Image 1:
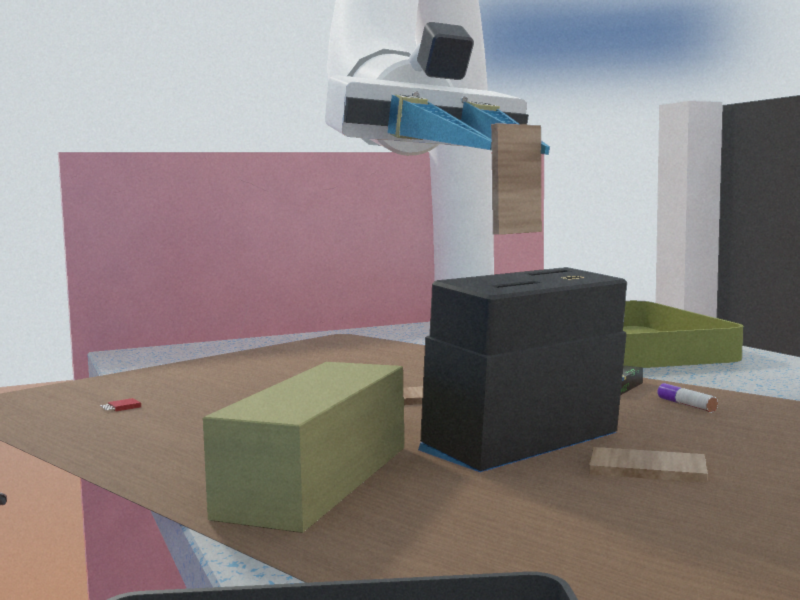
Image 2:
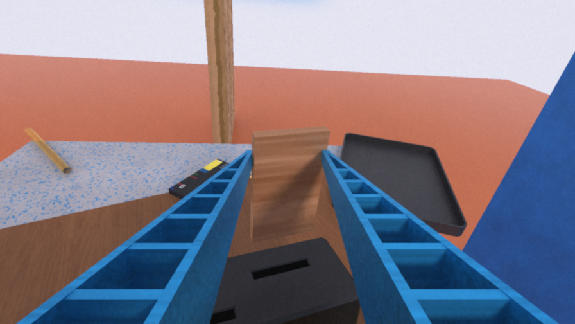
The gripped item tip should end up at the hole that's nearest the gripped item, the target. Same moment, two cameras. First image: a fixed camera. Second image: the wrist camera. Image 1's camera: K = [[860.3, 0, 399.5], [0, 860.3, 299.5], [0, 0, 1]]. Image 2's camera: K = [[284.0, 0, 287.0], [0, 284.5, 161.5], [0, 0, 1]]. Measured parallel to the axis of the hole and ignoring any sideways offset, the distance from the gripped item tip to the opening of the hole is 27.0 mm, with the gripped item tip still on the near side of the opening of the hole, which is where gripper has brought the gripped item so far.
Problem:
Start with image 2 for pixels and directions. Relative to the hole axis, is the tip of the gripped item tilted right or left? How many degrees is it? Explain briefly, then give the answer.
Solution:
Tip at (282, 233)
50 mm back along its center line: (290, 145)
If it were straight, that would be at (286, 140)
The difference has a component of 4.6 px right
At about 2.38 px/mm, that's 4.6 / 2.38 = 1.9 mm
Its tail end leans asin(1.9 / 50) = 2° that way, so its tip points left
Answer: left, 2°
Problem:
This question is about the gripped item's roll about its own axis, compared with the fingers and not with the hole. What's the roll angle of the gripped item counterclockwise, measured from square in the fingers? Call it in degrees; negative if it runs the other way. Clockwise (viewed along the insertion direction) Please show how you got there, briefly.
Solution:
Across its tip, its midline runs from (251, 239) to (311, 227)
Square in the fingers, that would run from (250, 231) to (313, 234)
So it's rolled about 19° counterclockwise
Answer: 19
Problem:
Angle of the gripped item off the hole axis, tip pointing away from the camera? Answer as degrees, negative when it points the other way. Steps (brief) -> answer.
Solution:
Tip at (282, 233)
50 mm back along its center line: (290, 145)
If it were straight, that would be at (286, 140)
The difference has a component of 4.4 px toward the camera
At about 0.9 px/mm, that's 4.4 / 0.9 = 4.9 mm
Its tail end leans asin(4.9 / 50) = 6° that way, so its tip points away from the camera
Answer: 6
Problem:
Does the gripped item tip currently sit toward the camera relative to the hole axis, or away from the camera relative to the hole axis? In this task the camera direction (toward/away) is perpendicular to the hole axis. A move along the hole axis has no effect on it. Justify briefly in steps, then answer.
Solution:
Image 2: tip at (282, 233), hole at (281, 268)
Image 1: tip at (517, 233), hole at (515, 284)
Let g be the gap along the axis, d the offset away from image 2's camera, and s the offset to the right in image 2
s ≈ -0.4 mm
In image 2 it looks 16.5 mm out along the axis: 0.69 g + 0.72 d = 16.5
In image 1 it looks 27.1 mm out along the axis: 0.98 g - 0.16 d - 0.08 s = 27.1
Solving: g = 27.1 mm, d = -3.1 mm
Answer: toward
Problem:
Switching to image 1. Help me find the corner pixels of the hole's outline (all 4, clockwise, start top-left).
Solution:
(490, 285), (533, 280), (540, 282), (497, 287)
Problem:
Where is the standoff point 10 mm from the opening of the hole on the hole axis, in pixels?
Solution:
(517, 265)
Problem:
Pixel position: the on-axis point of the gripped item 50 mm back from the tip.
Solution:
(516, 137)
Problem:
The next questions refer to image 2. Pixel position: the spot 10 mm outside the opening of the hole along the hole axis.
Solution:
(282, 254)
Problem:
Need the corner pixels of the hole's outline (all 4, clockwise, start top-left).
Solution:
(251, 271), (306, 258), (310, 264), (254, 278)
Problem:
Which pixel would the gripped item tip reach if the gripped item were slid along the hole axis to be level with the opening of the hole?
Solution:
(280, 272)
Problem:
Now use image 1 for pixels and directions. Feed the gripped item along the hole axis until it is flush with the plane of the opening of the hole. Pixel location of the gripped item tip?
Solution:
(514, 283)
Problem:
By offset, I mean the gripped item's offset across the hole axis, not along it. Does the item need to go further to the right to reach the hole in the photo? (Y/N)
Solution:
Y
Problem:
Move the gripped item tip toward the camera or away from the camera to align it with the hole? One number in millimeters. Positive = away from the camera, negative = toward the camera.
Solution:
-2.8
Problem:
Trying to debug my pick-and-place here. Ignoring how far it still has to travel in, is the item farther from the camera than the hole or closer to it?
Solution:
Farther
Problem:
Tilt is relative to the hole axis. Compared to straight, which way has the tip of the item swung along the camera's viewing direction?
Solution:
Toward the camera
